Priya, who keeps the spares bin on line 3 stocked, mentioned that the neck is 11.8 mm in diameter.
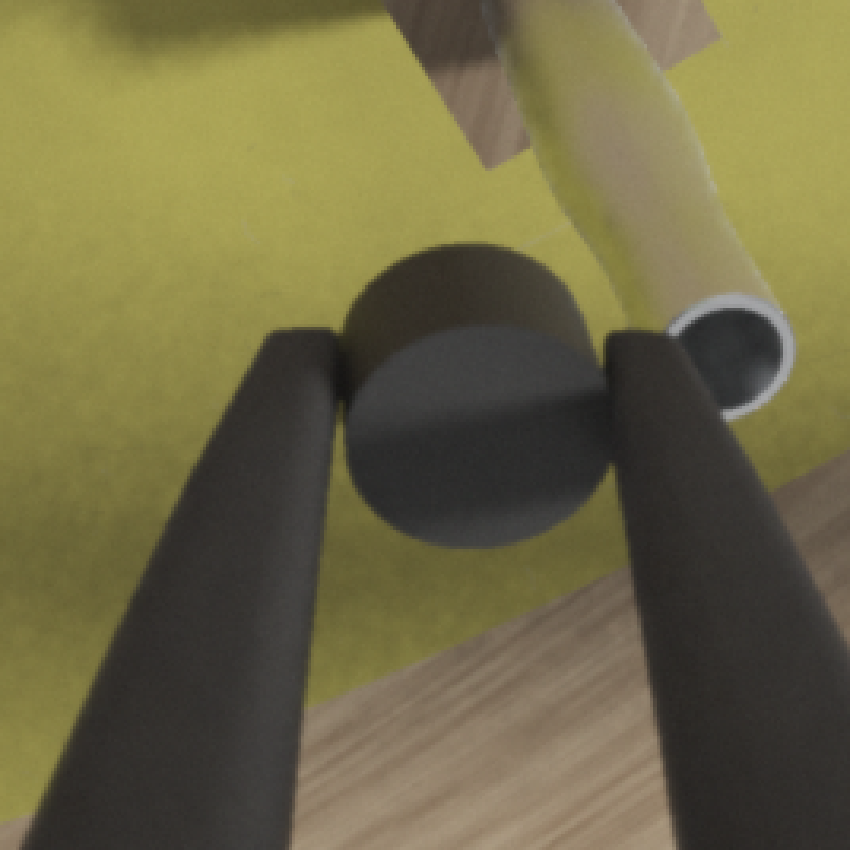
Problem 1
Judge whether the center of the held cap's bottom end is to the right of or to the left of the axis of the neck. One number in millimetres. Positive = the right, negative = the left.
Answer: -17
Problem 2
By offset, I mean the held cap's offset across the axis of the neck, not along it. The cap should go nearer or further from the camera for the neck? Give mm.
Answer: Further, 17 mm.
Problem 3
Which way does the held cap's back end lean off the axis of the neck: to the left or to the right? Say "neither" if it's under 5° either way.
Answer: neither
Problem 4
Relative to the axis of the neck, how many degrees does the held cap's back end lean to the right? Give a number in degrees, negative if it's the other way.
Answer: 0
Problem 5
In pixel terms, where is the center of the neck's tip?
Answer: [724, 360]
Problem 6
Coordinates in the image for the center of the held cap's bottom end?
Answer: [462, 350]
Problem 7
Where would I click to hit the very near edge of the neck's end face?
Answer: [704, 301]
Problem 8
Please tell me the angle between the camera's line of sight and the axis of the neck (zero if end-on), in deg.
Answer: 34
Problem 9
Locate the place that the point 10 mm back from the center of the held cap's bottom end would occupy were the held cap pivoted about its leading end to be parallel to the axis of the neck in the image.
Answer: [479, 431]
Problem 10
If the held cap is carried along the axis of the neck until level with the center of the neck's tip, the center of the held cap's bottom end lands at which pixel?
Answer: [444, 265]
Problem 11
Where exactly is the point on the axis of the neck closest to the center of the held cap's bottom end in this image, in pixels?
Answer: [768, 447]
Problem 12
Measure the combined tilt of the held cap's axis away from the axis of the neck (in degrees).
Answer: 0
